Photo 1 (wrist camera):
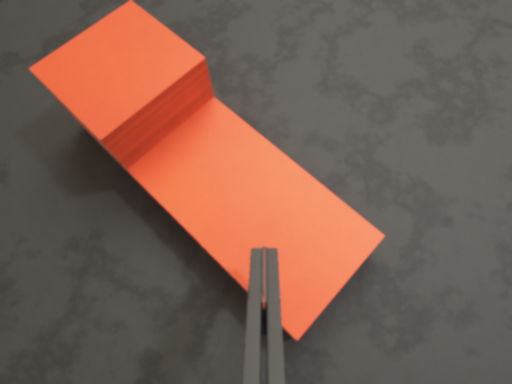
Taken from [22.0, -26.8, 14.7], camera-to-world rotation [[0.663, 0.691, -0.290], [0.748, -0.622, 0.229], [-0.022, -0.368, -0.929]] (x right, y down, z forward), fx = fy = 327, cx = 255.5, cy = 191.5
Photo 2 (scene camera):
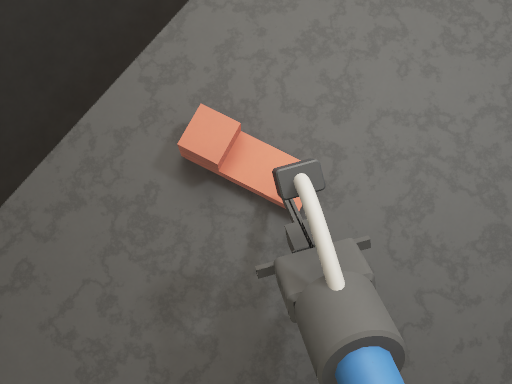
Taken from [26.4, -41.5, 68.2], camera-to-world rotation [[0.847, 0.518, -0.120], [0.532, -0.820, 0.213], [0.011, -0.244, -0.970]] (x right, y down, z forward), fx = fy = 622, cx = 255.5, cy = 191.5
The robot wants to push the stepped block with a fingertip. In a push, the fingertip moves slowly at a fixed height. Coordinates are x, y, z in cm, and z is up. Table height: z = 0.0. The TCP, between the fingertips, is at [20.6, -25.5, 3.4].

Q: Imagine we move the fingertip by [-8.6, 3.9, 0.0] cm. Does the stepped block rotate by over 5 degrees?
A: Yes.

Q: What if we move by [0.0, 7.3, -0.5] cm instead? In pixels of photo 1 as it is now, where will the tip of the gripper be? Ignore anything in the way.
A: [397, 143]

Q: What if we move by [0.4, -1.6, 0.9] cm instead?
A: [234, 299]
